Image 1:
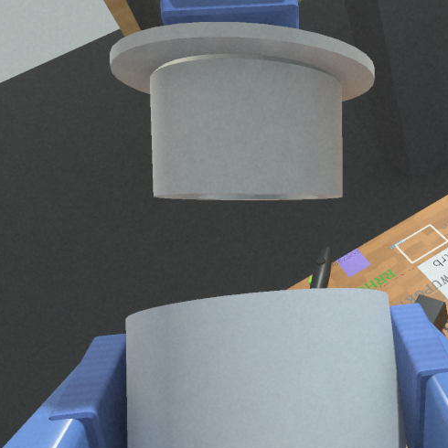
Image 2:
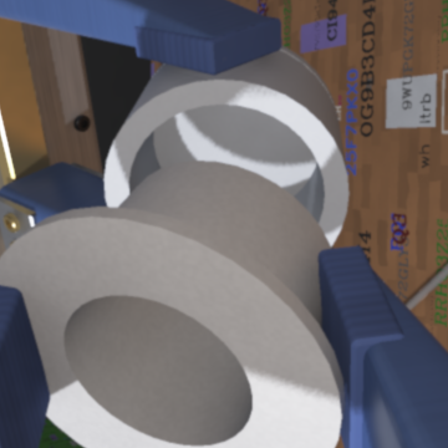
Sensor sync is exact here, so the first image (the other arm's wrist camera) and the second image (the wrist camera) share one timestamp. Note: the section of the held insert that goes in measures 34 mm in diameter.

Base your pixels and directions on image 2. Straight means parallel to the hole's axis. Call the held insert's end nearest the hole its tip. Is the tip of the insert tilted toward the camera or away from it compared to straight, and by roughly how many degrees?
Toward the camera, 7.8°

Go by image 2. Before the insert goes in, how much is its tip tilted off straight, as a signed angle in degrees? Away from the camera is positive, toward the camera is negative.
-7.8°

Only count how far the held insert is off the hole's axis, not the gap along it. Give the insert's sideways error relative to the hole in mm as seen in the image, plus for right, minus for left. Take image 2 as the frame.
+1.6 mm

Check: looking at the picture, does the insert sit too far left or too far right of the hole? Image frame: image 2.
Too far right

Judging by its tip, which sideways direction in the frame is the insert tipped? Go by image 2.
Right

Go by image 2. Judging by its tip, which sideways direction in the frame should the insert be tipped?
Left

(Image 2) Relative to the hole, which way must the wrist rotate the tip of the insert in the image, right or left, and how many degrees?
Left, 15.4 degrees

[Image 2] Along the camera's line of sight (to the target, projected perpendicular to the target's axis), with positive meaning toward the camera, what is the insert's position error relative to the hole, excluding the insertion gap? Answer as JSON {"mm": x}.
{"mm": 1.1}

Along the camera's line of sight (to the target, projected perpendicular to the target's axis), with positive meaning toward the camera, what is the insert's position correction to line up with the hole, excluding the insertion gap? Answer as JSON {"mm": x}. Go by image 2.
{"mm": -1.1}

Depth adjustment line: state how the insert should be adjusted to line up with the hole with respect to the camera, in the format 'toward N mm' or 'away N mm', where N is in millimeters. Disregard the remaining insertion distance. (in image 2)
away 1.1 mm
